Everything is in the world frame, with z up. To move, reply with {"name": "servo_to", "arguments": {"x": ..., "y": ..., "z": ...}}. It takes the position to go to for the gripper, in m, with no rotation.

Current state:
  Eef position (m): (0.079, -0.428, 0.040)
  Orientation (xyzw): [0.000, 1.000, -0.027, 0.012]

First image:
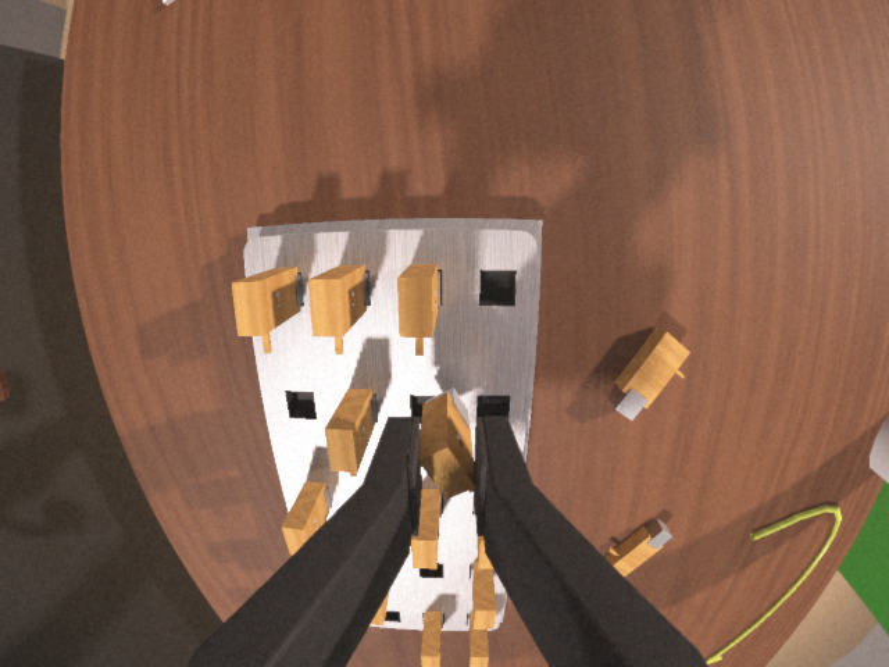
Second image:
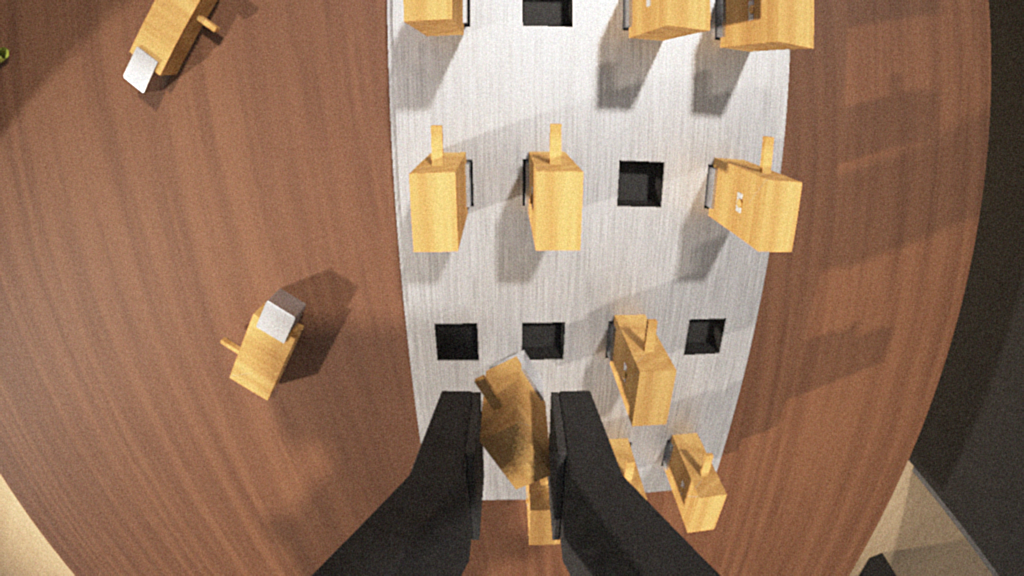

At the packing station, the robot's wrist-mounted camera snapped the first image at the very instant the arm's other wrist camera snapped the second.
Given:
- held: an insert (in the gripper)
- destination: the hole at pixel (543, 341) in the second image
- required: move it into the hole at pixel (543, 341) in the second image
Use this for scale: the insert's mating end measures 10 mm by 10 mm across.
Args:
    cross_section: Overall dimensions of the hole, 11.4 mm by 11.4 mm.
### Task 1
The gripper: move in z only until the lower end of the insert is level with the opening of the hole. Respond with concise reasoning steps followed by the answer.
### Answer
Now at (0.079, -0.428, 0.040)
Move by (0.000, 0.000, -0.007)
x: 0.079 + 0.000 = 0.079
y: -0.428 + 0.000 = -0.428
z: 0.040 - 0.007 = 0.033
So: {"name": "servo_to", "arguments": {"x": 0.079, "y": -0.428, "z": 0.033}}
